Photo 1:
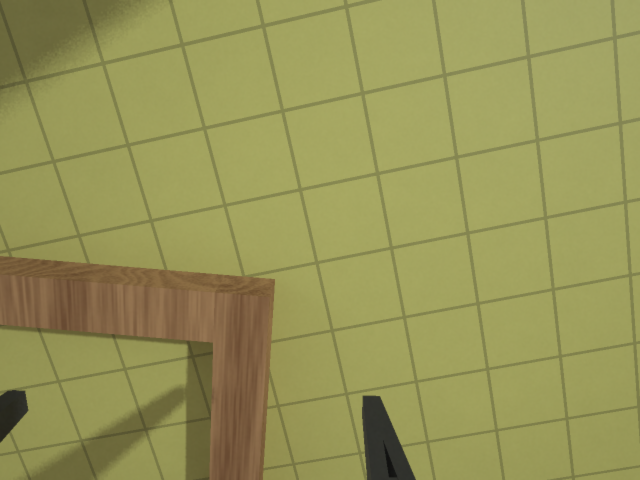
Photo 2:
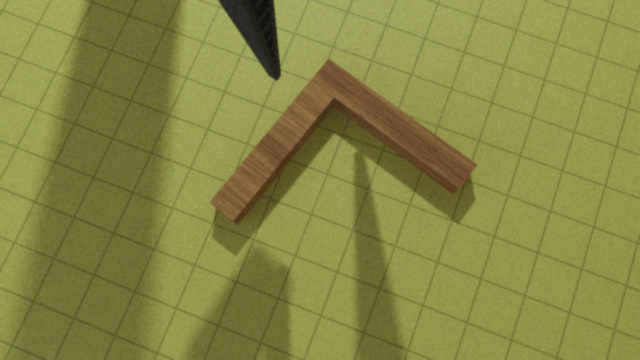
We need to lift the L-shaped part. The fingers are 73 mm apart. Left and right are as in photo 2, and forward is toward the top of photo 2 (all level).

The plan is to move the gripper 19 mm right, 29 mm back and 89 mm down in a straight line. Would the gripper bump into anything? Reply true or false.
true
